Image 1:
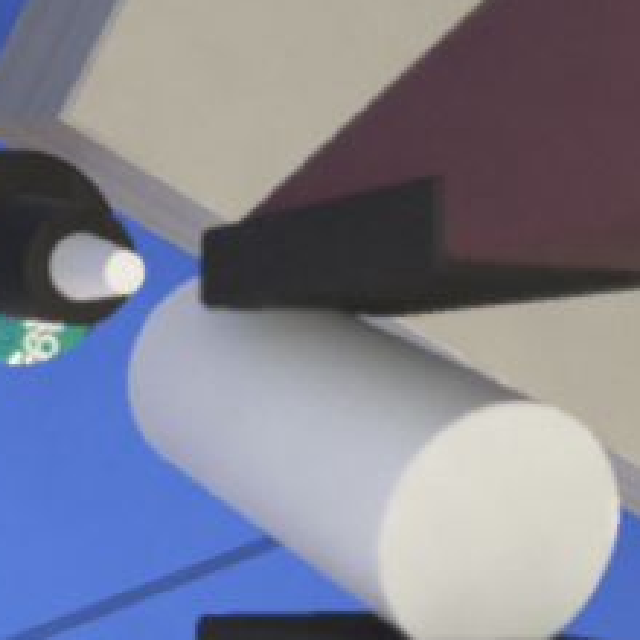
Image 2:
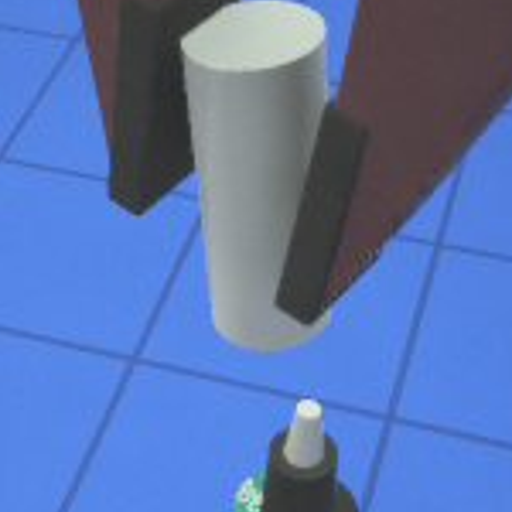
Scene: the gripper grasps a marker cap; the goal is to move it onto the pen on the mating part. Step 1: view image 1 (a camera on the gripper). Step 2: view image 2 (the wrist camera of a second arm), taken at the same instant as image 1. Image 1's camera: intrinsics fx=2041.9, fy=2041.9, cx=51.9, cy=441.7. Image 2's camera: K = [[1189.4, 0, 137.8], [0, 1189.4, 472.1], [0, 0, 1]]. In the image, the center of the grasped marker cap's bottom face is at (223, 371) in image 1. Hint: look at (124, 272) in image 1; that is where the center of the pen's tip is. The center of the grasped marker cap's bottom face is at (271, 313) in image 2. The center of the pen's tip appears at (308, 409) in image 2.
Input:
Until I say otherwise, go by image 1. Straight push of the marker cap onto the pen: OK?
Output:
Not yet. Tilt the marker cap's back end 8° up in the image, pivoting on its leading end. Move the marker cap 5.6 mm up in the image and 2.3 mm toward the camera. Then slide it straight on.
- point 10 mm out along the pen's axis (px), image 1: (179, 280)
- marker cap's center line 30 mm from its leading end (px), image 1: (444, 501)
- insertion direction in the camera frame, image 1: [-0.35, -0.13, 0.93]
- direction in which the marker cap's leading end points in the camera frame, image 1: [-0.33, -0.27, 0.90]
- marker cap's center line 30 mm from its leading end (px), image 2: (256, 87)
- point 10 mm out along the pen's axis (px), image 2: (315, 355)
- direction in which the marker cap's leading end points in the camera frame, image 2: [0.13, 0.68, 0.72]
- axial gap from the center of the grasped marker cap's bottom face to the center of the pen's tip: 15.0 mm
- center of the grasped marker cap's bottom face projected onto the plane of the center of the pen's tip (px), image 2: (265, 395)
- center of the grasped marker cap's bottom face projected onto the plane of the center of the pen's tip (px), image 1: (138, 351)

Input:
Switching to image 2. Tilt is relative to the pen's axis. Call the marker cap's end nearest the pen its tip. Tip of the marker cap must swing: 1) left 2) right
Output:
1

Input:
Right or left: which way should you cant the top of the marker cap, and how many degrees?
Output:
Right, 7 degrees

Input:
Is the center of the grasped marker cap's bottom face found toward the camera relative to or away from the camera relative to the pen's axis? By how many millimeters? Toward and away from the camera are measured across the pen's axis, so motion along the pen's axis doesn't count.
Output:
away, 1.6 mm

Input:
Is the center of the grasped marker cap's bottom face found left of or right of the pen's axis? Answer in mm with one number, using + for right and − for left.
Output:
-5.8

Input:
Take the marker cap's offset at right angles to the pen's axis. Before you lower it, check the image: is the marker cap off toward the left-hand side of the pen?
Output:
Yes

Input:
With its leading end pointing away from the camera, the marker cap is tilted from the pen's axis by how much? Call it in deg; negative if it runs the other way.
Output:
-4
